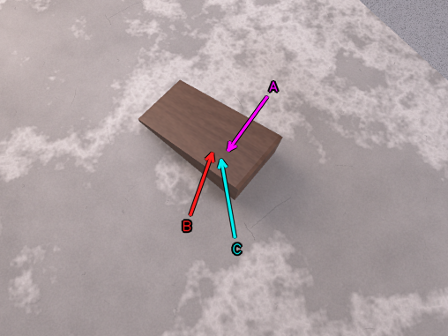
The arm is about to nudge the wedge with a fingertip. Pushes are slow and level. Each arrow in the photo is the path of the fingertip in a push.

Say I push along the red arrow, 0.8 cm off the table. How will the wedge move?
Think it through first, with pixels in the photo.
The push goes from [190, 214] to [212, 153].
In the photo, it goes mostly up.
The center of mass is at [218, 141].
The push's line passes through the center of mass.
Pushing up, through the center of mass, slides it with almost no turn.
Answer: It slides along with almost no turn.
